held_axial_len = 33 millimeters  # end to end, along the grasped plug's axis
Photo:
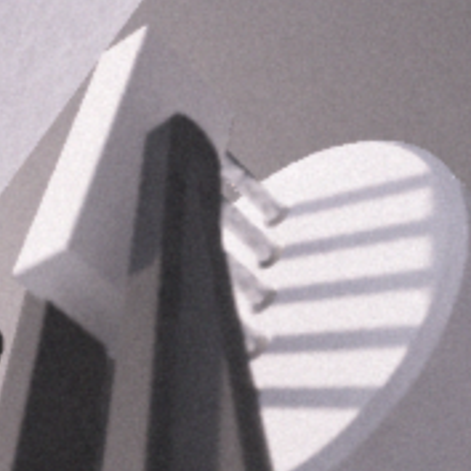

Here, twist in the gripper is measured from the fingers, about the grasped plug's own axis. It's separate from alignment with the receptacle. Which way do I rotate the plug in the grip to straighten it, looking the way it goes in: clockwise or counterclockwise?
counterclockwise
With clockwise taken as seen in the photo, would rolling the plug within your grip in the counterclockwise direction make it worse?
No
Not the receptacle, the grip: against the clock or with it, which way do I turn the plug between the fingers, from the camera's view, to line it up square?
against
